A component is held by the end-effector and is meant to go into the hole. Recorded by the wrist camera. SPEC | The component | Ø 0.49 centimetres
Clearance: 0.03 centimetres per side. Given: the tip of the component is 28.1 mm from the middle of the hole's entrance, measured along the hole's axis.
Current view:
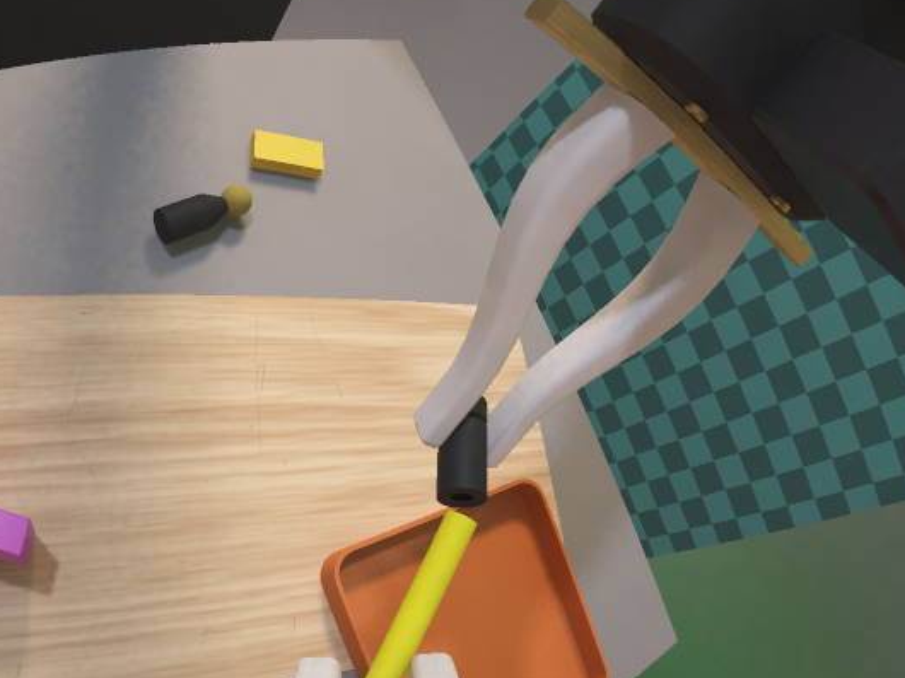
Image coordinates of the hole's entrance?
(461, 498)
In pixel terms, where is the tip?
(462, 517)
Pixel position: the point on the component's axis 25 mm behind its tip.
(387, 671)
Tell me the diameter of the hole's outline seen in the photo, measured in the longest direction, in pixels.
23 px
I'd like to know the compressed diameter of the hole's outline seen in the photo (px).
9 px
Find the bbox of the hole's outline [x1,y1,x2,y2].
[450, 493, 473, 502]
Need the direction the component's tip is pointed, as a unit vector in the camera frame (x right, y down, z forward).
[0.44, -0.87, 0.23]
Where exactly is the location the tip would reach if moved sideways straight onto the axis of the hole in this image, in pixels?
(459, 613)
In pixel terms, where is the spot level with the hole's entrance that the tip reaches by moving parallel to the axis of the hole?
(463, 359)
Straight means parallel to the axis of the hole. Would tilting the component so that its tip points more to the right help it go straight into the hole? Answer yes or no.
no
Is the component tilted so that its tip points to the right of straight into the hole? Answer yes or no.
yes
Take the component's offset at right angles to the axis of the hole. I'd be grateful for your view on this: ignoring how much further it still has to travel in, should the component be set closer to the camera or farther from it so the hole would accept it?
farther
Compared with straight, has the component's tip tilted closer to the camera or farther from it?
Closer to the camera.
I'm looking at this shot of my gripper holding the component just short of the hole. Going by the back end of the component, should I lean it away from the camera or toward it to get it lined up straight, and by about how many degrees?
Toward the camera, 12°
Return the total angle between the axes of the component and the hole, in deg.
26°
